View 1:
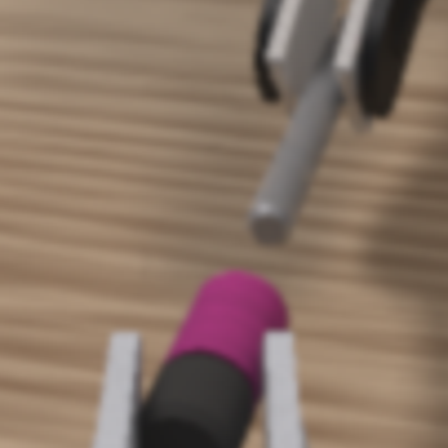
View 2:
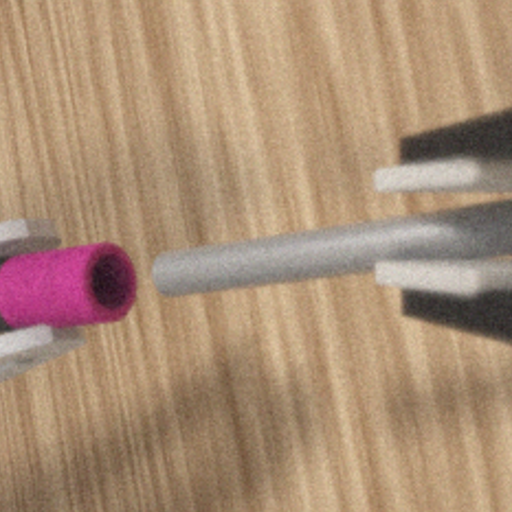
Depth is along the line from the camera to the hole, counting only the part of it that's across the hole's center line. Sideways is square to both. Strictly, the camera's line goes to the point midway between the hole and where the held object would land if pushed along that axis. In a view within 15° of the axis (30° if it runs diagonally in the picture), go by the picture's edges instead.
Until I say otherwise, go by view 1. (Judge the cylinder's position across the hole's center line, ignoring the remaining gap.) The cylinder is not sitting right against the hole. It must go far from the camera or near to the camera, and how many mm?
Far from the camera, by 3 mm.

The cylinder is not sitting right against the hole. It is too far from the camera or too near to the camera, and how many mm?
Too near to the camera, by 3 mm.

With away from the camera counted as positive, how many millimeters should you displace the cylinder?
3 mm
